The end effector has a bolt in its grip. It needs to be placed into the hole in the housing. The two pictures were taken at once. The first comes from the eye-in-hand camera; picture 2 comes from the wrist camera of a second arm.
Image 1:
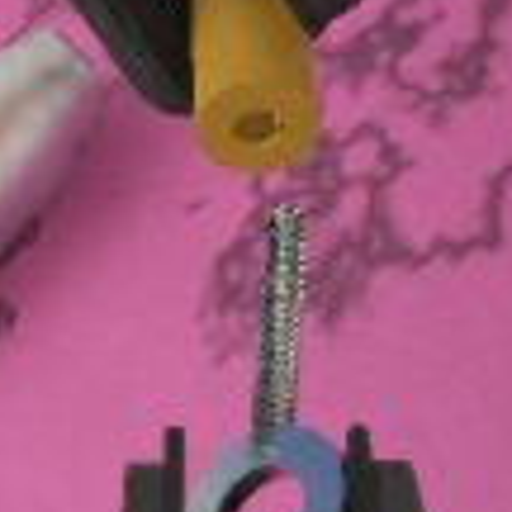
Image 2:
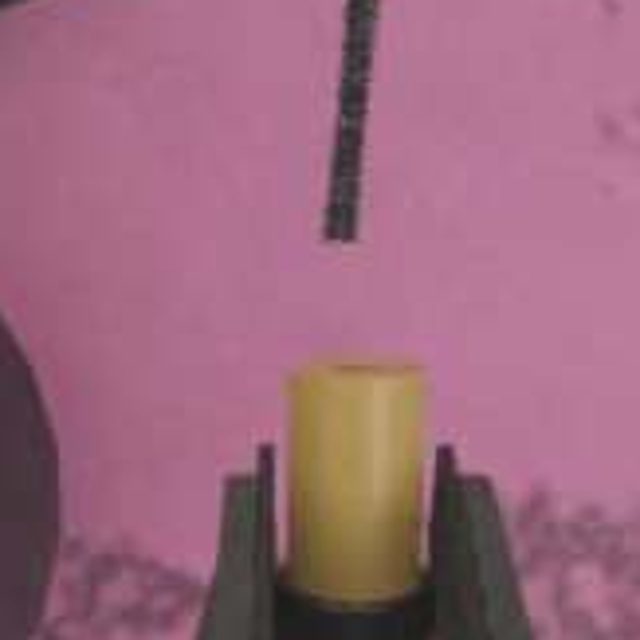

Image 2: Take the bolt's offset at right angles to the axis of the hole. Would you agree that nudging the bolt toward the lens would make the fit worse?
No

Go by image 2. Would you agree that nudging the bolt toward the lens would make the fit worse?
No

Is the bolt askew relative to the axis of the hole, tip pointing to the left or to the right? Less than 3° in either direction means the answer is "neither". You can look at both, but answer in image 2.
left

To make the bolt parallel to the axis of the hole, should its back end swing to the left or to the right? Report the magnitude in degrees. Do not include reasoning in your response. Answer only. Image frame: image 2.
5° left
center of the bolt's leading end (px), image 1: [288, 217]
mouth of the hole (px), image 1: [257, 129]
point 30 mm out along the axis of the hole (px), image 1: [271, 360]
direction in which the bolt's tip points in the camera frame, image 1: [0.10, -0.78, 0.62]
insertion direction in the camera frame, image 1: [-0.01, -0.79, 0.62]
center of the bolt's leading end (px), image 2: [338, 243]
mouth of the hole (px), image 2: [356, 366]
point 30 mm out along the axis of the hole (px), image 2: [358, 49]
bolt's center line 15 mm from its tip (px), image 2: [354, 86]
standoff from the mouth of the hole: 11.9 mm
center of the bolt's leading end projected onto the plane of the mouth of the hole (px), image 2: [338, 363]
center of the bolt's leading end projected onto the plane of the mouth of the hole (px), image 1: [282, 134]

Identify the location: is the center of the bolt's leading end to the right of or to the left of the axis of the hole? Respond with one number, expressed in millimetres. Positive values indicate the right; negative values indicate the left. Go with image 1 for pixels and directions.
2.6

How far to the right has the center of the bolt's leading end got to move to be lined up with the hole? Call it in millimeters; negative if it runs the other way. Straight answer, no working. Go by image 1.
-2.6
